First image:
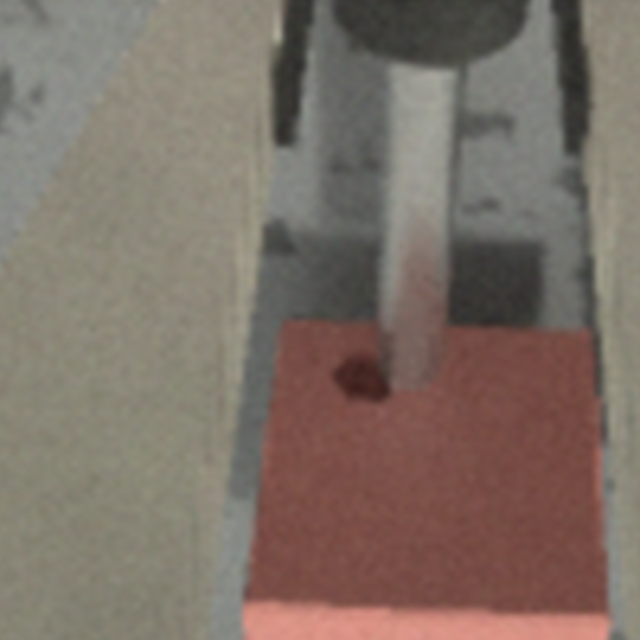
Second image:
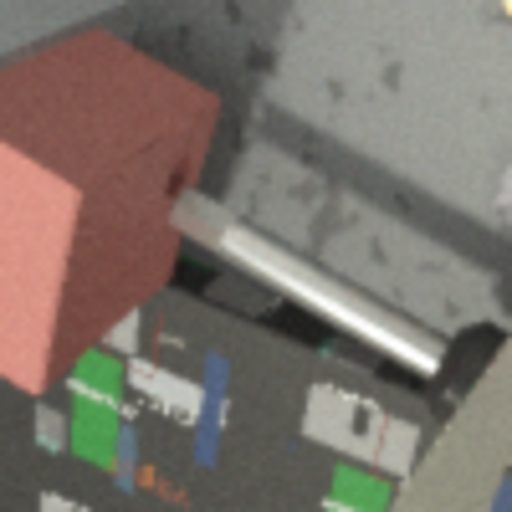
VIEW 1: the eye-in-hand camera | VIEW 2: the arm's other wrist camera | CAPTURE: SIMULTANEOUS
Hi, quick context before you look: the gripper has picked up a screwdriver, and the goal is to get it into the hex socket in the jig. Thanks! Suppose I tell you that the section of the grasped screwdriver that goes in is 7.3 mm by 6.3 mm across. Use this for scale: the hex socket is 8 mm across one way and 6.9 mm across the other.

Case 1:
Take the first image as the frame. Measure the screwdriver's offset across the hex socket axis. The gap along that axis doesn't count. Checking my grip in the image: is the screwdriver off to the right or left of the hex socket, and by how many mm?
Right, 4.5 mm
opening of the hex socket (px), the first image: [368, 376]
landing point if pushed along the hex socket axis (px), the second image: [172, 199]
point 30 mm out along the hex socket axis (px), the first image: [365, 187]
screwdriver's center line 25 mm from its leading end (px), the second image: [312, 283]
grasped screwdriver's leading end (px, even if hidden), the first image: [409, 370]
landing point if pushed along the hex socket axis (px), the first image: [408, 377]
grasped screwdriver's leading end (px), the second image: [179, 204]
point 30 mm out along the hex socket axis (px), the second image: [341, 268]

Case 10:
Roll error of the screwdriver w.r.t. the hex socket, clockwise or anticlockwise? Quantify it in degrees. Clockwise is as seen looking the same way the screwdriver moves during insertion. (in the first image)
Can't tell exactly from this view: probably between 18° clockwise and 12° anticlockwise. I'd look again from closer, or from another side.
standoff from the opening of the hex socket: 1.4 mm
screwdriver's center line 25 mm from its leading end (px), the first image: [417, 214]
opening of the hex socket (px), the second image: [179, 175]
